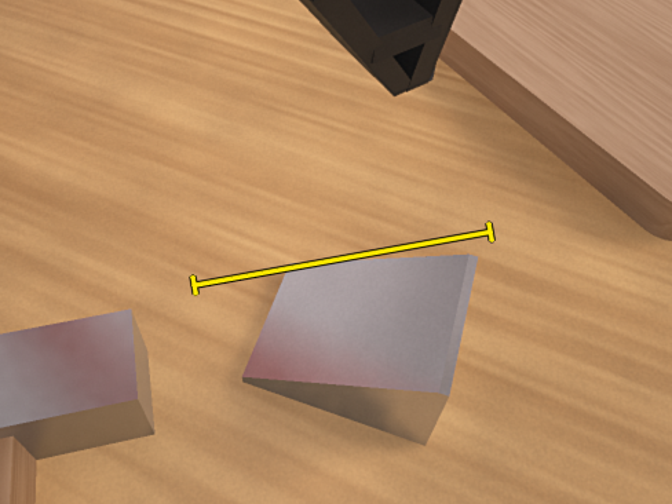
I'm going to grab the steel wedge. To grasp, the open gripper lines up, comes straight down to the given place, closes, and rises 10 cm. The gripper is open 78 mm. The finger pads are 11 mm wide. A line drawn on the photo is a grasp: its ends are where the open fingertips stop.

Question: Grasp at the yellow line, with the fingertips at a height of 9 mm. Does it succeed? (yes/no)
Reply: no
